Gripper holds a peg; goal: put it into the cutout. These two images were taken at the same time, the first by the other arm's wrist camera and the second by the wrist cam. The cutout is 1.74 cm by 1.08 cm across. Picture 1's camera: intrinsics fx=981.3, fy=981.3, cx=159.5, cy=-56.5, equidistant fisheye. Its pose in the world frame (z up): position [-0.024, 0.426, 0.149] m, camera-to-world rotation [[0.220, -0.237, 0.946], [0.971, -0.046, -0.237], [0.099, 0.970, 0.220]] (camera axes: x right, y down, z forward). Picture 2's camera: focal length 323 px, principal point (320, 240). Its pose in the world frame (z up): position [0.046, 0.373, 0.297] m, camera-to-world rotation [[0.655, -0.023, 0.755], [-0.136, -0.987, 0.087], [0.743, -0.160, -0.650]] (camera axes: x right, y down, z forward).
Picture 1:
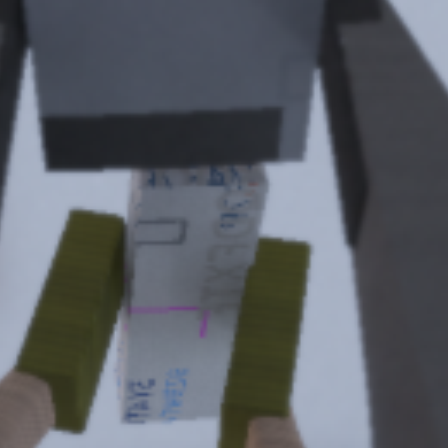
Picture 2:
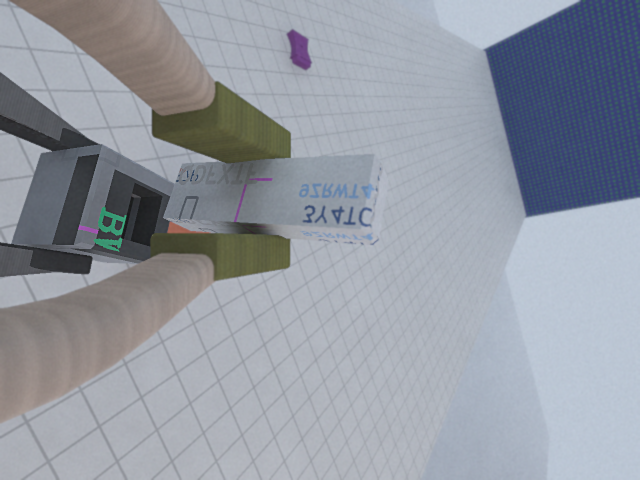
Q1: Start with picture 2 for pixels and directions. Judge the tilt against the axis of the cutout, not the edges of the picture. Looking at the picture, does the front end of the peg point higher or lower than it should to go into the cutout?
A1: higher

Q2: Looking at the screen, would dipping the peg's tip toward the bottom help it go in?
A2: Yes

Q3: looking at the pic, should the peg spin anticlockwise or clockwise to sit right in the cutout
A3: anticlockwise

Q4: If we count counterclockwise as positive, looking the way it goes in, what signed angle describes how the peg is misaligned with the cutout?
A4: -4°

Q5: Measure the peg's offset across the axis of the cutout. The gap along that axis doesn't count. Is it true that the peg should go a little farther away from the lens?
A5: No

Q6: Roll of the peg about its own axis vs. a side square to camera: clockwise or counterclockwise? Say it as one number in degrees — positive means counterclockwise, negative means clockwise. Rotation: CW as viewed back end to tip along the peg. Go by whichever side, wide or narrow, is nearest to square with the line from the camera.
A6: -25

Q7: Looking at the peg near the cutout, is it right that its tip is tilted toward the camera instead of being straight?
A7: No

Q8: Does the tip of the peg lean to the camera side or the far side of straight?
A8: It leans to the far side, by 6°.

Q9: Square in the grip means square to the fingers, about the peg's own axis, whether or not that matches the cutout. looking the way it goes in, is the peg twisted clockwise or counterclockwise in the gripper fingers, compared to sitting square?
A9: clockwise

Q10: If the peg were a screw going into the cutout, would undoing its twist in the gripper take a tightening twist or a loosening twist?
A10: It would take a loosening twist of 19 degrees.
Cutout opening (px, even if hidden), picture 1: (160, 74)
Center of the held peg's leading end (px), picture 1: (201, 152)
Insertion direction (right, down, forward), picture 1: [-0.01, -0.82, -0.57]
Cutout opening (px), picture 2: (143, 215)
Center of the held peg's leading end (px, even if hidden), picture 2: (183, 197)
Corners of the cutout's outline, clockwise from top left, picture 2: (134, 182), (162, 196), (151, 246), (120, 238)
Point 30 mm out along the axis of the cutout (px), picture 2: (222, 213)
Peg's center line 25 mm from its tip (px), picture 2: (250, 198)
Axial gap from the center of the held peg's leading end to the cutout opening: 1.5 cm
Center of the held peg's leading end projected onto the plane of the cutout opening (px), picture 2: (147, 199)
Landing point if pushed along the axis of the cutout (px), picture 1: (203, 72)

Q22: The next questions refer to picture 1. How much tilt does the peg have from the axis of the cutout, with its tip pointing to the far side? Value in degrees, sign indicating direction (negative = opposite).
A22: +5

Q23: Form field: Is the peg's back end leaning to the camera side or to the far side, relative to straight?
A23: The back end leans 5° to the camera side.
